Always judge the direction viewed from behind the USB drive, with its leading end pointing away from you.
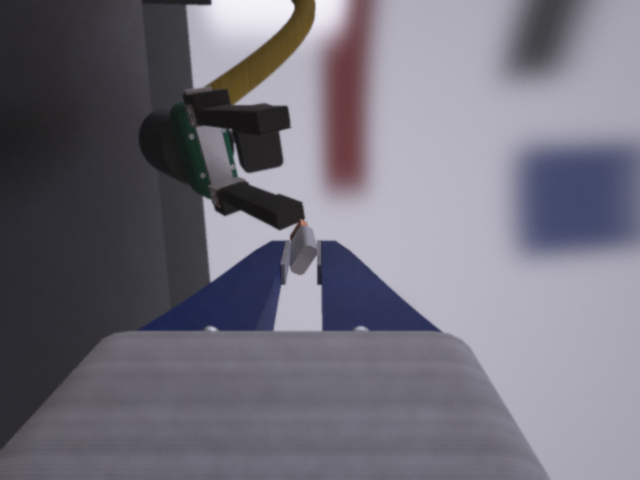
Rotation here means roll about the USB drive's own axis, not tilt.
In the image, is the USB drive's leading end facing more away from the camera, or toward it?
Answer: Away
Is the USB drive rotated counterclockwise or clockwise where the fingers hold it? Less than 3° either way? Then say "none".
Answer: Clockwise
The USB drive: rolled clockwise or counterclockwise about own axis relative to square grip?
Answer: Clockwise
